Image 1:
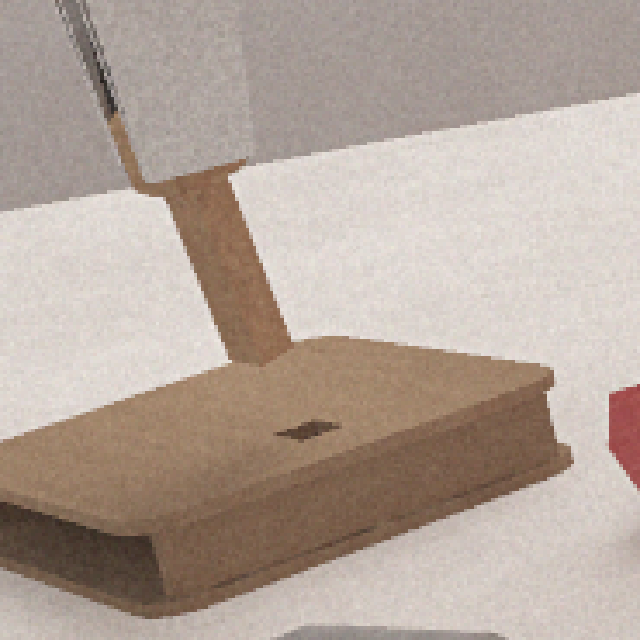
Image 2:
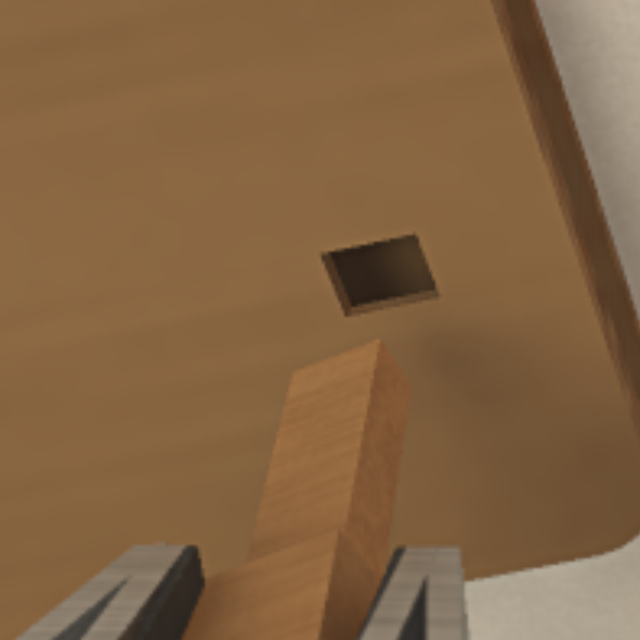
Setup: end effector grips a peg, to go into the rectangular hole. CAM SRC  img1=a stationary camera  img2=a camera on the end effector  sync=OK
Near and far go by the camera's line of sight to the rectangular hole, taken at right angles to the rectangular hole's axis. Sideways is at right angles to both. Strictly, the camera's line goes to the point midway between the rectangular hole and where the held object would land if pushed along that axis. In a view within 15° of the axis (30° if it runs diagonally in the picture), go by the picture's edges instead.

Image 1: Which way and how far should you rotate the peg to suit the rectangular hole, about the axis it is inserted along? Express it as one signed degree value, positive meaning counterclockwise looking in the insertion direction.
-7°
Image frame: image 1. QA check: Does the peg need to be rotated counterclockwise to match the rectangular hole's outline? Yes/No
No
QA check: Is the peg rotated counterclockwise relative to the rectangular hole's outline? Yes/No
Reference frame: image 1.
Yes
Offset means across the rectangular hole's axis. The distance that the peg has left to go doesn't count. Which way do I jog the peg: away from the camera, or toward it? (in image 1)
away
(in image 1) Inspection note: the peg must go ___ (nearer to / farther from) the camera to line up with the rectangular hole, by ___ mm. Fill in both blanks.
Farther from, 1.0 mm
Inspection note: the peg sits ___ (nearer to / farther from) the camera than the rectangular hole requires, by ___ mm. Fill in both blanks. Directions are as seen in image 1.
Nearer to, 1.0 mm
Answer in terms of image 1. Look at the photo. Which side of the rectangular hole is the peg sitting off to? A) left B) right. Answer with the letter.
A
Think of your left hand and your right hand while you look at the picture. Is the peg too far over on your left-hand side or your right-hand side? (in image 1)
It's too far over on the left-hand side.
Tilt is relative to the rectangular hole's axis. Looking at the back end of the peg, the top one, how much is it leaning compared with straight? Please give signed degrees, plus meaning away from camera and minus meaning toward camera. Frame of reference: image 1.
-9°
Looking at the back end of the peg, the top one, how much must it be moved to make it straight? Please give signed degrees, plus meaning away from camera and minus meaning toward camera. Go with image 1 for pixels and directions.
+9°
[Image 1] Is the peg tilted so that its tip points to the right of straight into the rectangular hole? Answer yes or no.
yes
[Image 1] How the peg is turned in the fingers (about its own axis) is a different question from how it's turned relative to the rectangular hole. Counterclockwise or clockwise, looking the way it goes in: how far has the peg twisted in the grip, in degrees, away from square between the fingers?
counterclockwise, 21 degrees
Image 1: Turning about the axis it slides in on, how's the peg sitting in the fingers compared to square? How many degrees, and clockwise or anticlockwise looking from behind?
21 degrees anticlockwise
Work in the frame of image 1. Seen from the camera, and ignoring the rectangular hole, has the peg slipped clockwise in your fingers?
No
